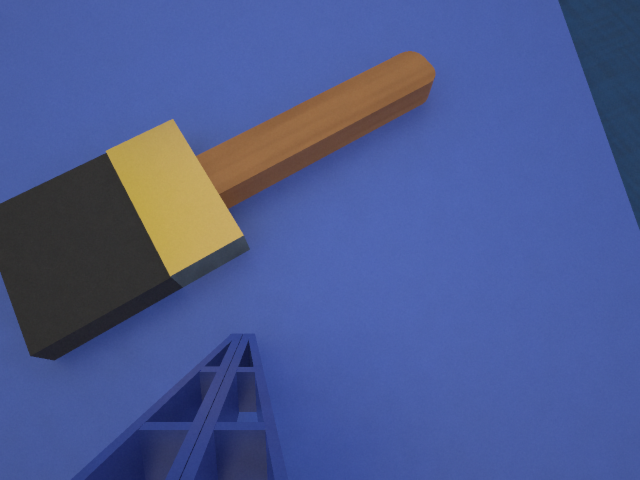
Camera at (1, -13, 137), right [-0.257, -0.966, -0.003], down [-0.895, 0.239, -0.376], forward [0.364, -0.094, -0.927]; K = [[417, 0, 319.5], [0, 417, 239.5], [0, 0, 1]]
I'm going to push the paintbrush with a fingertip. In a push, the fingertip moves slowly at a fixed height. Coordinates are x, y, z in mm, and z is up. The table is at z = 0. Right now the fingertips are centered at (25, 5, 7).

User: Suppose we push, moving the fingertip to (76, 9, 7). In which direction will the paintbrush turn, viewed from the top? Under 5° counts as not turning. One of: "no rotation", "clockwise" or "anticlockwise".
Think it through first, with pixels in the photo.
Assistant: The push goes from (244, 346) to (203, 203).
In the photo, it goes mostly up.
The center of mass is at (196, 190).
The push's line passes through the center of mass.
Pushing up, through the center of mass, slides it with almost no turn.
Answer: no rotation
